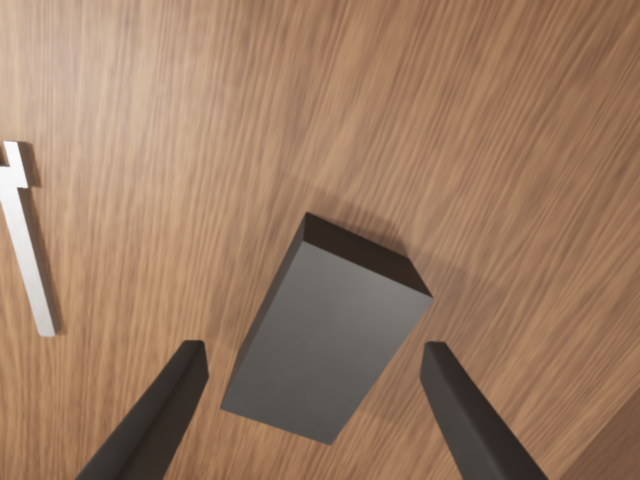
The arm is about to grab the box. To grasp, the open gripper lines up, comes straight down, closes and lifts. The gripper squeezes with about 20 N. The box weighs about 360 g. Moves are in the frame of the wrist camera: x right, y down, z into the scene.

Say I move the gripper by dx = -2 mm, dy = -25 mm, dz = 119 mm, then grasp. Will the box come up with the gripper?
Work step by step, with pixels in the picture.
Open fingertips: (262, 262) and (367, 263)
Their height above the table: 80 mm
Way in: clear.
Between the pads: nothing. They close 7 mm short of it.
Answer: No.

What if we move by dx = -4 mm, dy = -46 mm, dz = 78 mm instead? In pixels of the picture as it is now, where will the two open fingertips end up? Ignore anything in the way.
(246, 231) and (373, 232)

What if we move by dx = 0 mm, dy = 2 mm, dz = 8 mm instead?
(214, 358) and (414, 359)

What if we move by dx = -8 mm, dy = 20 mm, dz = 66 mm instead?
(233, 353) and (369, 354)

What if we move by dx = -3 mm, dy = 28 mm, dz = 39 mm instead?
(228, 391) and (388, 391)

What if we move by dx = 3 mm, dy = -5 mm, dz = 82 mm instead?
(259, 300) and (384, 301)

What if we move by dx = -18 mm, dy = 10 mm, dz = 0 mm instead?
(154, 389) and (369, 389)

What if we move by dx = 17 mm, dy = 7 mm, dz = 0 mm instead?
(255, 381) and (469, 382)
